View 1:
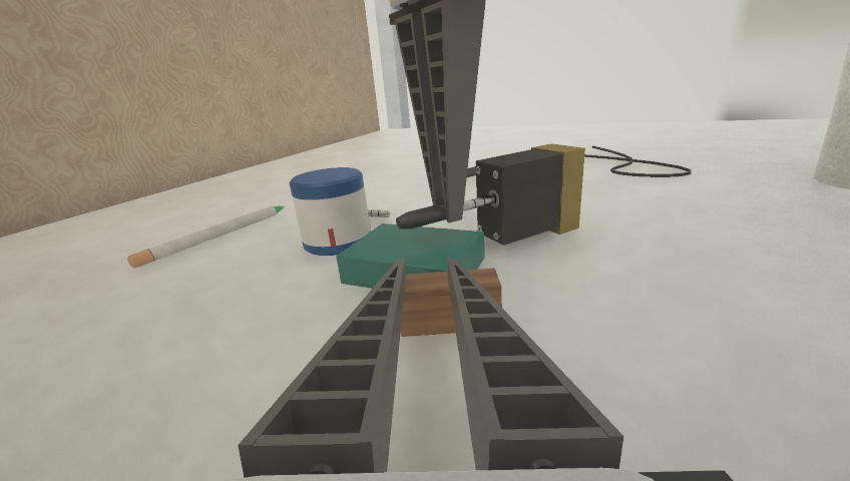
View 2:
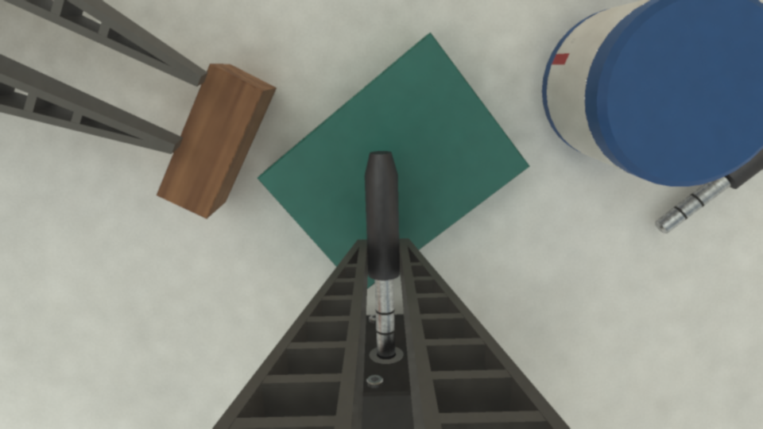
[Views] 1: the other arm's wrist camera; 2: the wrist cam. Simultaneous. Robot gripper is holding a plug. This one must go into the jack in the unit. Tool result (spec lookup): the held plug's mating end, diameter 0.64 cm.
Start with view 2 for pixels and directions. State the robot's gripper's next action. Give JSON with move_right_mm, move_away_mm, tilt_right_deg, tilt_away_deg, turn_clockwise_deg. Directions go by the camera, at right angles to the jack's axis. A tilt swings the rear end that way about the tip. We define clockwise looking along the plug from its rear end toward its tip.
{"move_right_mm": 0.0, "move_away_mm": 0.0, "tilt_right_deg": 0, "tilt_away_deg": 0, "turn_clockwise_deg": 0}
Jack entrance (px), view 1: (493, 198)
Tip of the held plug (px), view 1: (493, 198)
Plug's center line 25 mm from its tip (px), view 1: (462, 206)
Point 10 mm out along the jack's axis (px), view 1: (481, 201)
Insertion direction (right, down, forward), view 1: [0.87, -0.25, 0.42]
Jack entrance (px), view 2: (386, 354)
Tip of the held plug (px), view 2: (386, 354)
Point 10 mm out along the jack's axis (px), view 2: (385, 328)
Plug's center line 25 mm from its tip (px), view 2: (384, 288)
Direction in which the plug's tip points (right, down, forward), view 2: [0.03, 0.96, 0.27]
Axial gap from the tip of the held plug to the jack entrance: 0.2 mm
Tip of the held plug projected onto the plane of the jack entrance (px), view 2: (386, 354)
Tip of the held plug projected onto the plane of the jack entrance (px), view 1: (493, 198)
